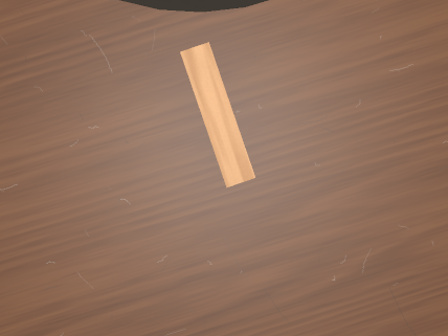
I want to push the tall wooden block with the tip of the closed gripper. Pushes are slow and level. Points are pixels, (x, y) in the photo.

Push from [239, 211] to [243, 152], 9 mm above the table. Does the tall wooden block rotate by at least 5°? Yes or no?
Yes
